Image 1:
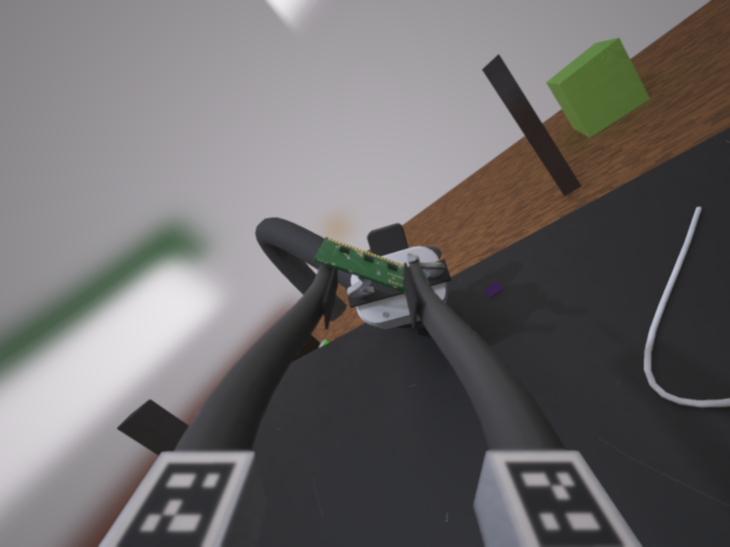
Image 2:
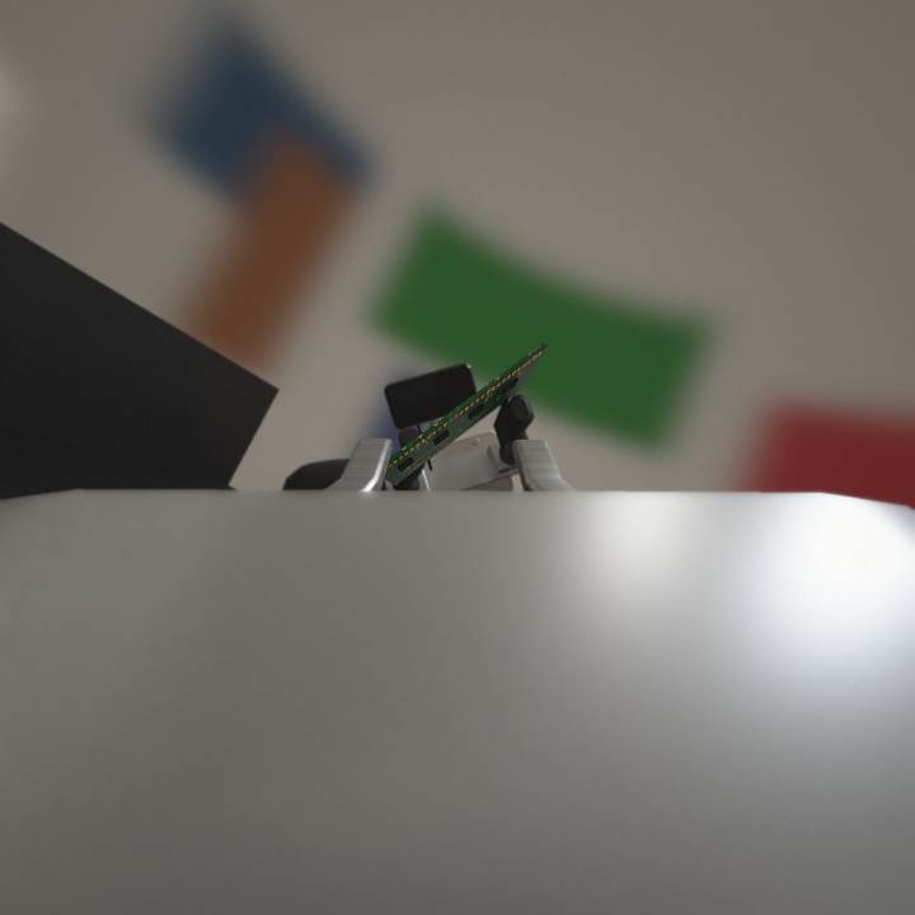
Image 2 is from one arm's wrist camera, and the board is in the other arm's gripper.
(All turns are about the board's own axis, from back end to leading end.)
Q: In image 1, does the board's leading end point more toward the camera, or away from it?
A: away
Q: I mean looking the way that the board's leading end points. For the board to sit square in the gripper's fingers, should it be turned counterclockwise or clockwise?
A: counterclockwise
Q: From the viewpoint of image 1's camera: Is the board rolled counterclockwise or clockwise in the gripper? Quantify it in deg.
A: 21 deg clockwise
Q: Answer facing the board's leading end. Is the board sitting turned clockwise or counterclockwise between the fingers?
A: counterclockwise
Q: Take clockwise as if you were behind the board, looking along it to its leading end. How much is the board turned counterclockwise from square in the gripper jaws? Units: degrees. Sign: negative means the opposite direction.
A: -21
